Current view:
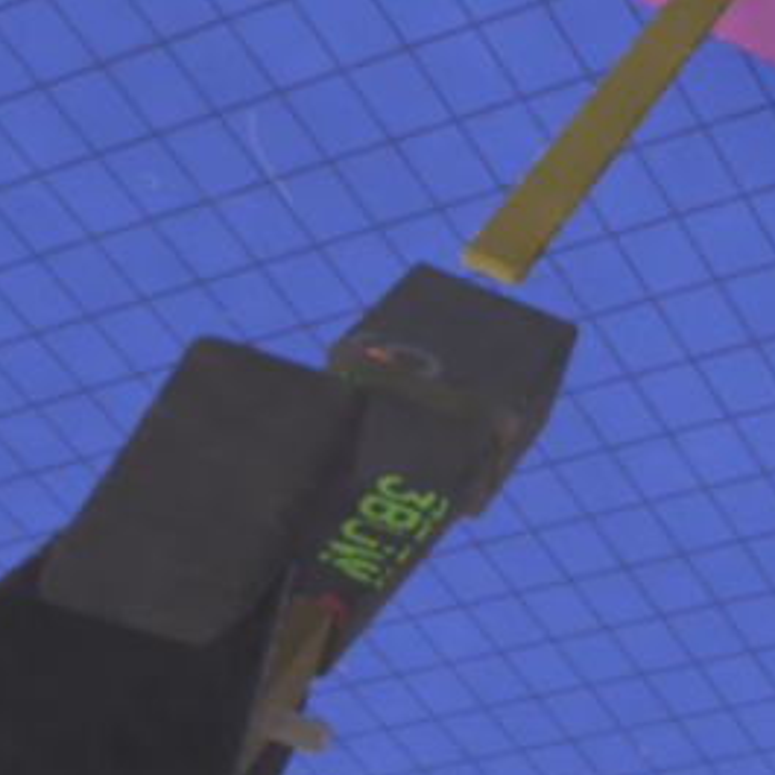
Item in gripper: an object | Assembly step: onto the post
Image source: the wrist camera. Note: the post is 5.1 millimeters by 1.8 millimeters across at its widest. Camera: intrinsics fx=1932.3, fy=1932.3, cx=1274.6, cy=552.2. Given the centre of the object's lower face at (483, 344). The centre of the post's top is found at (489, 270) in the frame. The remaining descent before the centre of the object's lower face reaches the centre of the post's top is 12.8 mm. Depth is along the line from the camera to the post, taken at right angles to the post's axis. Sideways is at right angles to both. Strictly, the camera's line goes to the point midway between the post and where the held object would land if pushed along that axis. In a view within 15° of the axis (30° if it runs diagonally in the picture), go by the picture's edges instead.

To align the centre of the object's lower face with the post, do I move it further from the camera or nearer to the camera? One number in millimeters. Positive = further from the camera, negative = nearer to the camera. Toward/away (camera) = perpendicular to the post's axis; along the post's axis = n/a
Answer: 4.7
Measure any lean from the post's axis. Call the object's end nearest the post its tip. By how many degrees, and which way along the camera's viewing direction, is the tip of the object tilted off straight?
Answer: 15° away from the camera
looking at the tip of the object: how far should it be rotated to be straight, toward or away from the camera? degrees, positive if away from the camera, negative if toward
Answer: -15°
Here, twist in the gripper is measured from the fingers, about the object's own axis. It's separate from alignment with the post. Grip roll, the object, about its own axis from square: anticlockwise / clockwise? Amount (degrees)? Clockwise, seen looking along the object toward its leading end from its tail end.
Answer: 0 degrees
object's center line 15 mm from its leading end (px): (416, 421)
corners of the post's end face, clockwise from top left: (464, 252), (516, 275), (513, 287), (461, 264)
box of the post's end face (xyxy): [461, 252, 516, 287]
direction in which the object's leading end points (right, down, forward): [-0.04, -0.47, 0.88]
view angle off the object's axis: 29 degrees
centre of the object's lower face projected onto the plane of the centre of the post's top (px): (546, 259)
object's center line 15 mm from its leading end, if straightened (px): (398, 458)
